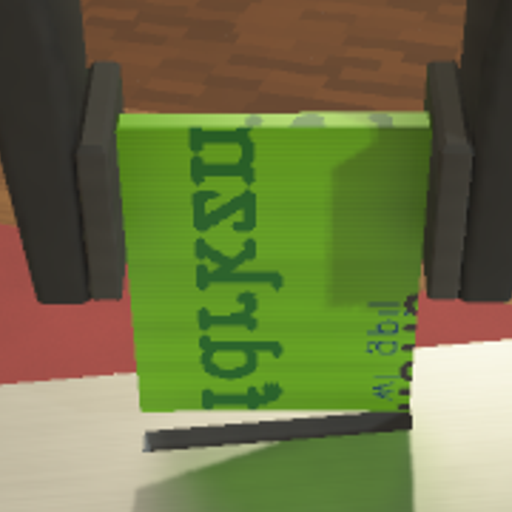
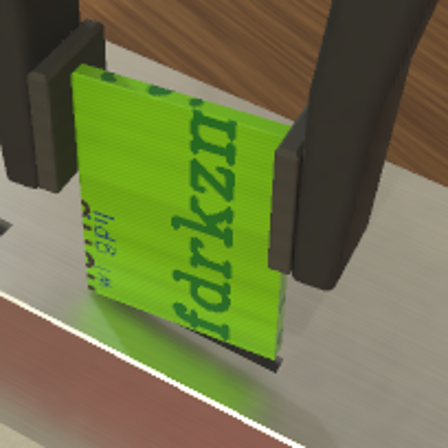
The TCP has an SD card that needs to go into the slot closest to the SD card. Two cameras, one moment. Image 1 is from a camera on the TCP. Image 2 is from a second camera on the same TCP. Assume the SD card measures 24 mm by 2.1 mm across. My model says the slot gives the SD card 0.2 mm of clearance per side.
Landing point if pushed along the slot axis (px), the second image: [180, 328]
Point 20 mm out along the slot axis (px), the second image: [211, 200]
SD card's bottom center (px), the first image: [274, 404]
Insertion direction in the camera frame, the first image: [0.14, 0.76, 0.63]
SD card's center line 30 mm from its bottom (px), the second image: [181, 115]

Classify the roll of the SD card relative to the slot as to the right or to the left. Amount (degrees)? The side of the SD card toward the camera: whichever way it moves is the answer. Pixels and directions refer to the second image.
Right, 1°

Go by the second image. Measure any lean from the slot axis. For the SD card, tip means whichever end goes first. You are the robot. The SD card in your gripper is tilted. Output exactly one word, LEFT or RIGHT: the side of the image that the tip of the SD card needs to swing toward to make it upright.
LEFT
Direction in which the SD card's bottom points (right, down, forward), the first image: [0.00, 0.78, 0.62]
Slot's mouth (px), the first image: [276, 430]
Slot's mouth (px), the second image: [186, 319]
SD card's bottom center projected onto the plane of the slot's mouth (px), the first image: [277, 417]
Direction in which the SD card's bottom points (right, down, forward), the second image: [0.00, 0.78, 0.62]
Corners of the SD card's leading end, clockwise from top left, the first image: [142, 395], [407, 394], [409, 412], [140, 413]

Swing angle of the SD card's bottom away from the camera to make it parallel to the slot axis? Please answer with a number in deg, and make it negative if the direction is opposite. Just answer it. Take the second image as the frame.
1
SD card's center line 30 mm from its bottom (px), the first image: [274, 140]
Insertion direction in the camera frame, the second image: [-0.13, 0.75, 0.65]
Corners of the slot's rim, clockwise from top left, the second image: [103, 269], [284, 358], [275, 373], [93, 282]
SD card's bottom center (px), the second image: [182, 318]

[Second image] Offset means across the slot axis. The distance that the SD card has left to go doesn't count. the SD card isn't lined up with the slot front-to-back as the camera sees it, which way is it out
forward, toward the camera

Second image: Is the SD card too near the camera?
Yes
